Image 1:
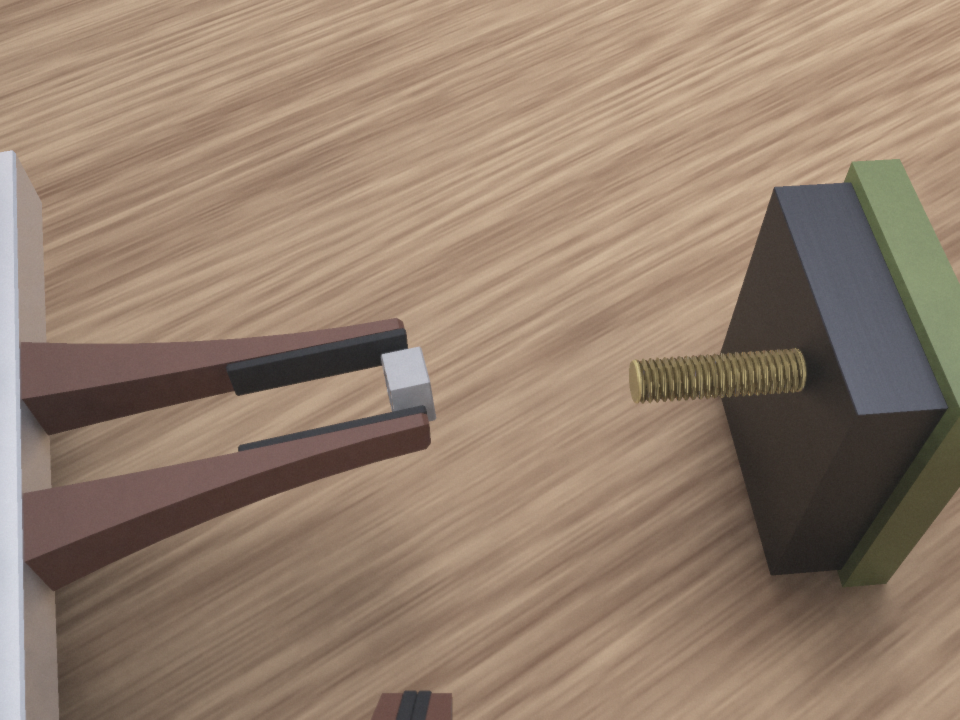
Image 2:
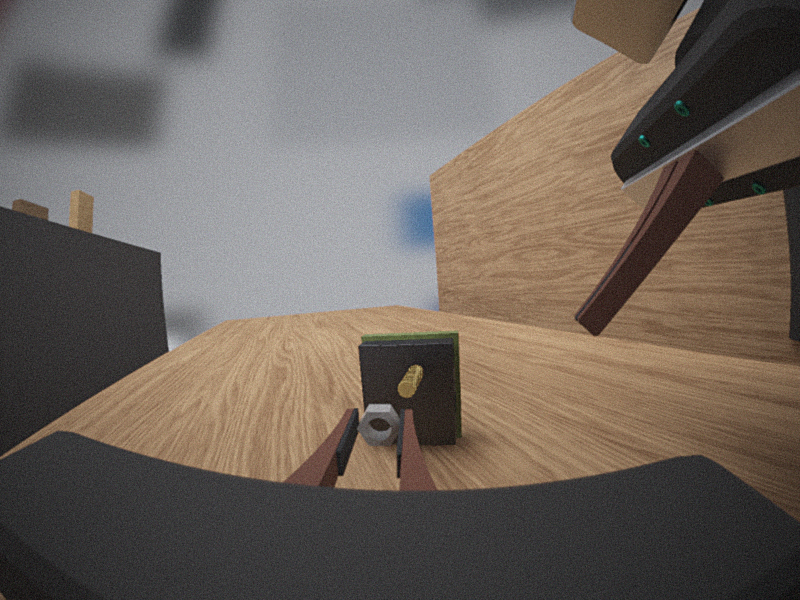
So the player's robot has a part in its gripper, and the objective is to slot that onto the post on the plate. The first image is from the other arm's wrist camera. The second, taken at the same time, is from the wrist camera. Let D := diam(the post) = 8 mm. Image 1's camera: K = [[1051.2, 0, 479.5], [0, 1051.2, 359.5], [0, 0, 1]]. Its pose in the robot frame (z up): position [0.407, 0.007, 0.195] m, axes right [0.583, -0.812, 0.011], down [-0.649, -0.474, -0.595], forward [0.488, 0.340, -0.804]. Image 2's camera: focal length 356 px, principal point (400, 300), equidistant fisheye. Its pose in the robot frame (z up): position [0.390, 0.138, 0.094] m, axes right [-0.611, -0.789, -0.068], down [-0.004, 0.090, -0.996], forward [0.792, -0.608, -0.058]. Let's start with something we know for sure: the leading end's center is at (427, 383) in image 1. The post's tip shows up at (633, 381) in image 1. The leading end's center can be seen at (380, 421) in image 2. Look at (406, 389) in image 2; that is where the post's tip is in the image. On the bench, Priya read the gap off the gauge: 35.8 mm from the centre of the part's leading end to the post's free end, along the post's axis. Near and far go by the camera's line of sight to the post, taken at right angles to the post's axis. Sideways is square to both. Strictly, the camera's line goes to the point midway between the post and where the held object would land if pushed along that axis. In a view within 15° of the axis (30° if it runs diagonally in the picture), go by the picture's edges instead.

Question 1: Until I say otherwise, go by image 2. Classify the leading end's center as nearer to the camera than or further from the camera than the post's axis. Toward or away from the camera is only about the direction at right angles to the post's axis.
further
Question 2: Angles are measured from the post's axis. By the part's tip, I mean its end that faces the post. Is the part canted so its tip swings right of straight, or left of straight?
Left
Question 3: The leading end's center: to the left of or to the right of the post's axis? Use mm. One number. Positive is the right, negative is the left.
-2.2
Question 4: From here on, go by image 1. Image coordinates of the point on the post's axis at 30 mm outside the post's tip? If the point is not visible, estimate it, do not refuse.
(461, 394)
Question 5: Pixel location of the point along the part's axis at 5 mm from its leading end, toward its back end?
(399, 389)
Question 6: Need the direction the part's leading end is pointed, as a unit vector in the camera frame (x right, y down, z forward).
[0.97, -0.21, 0.13]
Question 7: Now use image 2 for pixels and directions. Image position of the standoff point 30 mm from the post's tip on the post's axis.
(391, 415)
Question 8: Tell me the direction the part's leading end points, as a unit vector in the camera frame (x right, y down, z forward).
[0.04, -0.09, 1.00]
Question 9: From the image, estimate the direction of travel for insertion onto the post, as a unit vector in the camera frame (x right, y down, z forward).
[0.19, -0.07, 0.98]
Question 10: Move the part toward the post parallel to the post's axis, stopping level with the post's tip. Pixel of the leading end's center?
(400, 389)
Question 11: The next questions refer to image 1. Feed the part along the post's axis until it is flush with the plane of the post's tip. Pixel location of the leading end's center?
(630, 369)
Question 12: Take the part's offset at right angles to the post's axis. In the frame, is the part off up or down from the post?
up
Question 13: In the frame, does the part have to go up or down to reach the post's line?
It has to go down in the frame.
